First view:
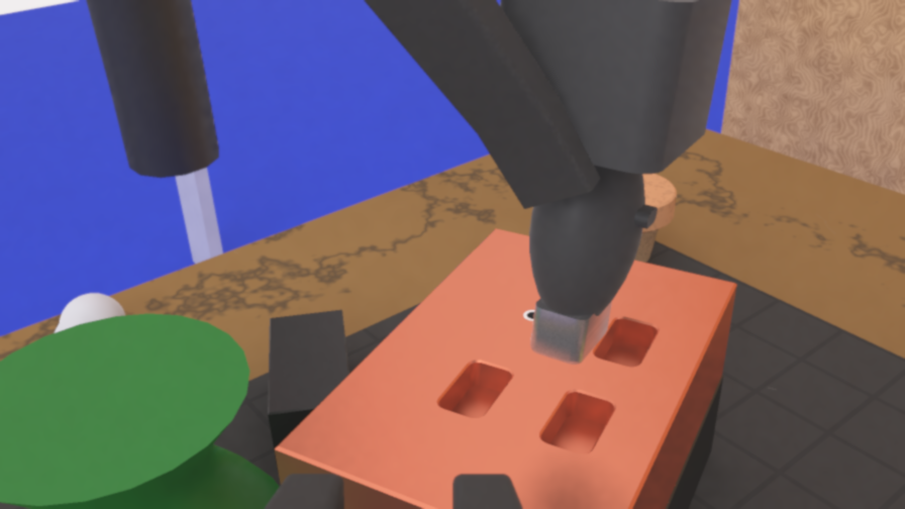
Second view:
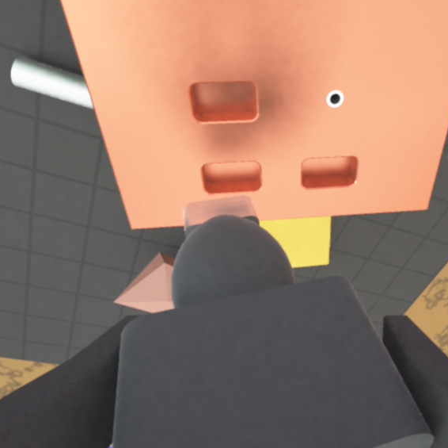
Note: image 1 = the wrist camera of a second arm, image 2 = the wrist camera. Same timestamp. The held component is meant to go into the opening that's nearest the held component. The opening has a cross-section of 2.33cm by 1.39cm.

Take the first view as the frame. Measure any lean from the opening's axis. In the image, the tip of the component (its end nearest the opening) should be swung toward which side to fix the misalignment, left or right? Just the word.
right
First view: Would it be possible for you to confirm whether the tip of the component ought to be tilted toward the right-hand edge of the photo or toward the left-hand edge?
It ought to be tilted toward the right-hand edge.
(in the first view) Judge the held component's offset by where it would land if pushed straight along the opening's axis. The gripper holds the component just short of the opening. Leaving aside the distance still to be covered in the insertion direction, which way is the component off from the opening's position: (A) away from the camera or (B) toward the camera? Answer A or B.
B
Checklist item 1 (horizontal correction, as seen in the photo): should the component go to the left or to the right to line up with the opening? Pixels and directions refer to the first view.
Right
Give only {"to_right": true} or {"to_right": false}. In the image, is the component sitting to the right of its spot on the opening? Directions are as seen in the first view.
{"to_right": false}
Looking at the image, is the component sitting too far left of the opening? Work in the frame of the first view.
Yes
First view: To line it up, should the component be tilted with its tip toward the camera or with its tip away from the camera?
Tilt it 8° with its tip away from the camera.
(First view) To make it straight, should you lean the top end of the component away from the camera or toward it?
toward
